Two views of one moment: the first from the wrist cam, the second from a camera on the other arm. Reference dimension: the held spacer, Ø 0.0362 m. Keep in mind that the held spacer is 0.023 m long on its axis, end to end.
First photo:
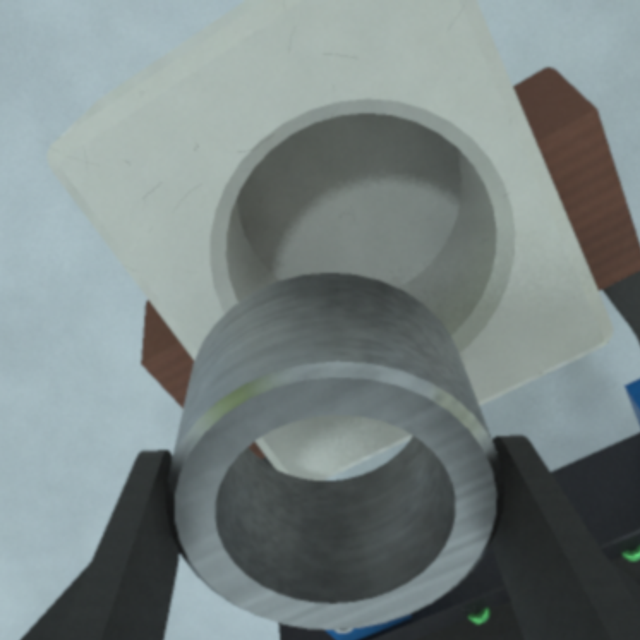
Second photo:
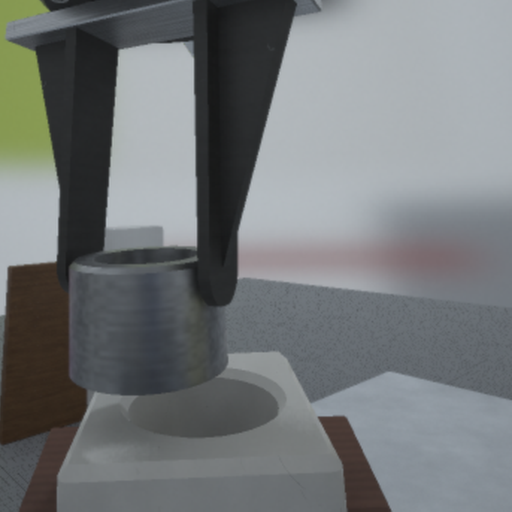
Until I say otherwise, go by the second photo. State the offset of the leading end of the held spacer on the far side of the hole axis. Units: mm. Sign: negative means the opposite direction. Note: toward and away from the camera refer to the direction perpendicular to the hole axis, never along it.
-10
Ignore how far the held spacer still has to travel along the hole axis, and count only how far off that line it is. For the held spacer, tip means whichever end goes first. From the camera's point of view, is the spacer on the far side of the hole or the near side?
The near side
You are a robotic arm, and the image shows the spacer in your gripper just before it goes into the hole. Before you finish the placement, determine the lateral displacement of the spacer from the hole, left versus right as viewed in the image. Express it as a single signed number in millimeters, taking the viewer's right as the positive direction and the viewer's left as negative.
-12 mm
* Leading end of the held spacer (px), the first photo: [327, 402]
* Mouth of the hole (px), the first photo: [362, 259]
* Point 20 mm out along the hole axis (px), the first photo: [376, 325]
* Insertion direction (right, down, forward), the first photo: [-0.02, -0.53, 0.85]
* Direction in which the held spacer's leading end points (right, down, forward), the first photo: [-0.01, -0.53, 0.85]
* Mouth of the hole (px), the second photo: [202, 396]
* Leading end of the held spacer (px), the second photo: [149, 362]
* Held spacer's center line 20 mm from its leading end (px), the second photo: [147, 270]
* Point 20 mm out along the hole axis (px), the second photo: [198, 308]
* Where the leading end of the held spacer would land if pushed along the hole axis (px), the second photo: [150, 418]
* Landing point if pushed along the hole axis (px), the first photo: [324, 361]
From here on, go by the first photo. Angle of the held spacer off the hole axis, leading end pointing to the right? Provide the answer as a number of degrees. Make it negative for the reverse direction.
0
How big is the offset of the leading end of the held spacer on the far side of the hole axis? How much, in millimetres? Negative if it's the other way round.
14
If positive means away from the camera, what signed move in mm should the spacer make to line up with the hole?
-14 mm
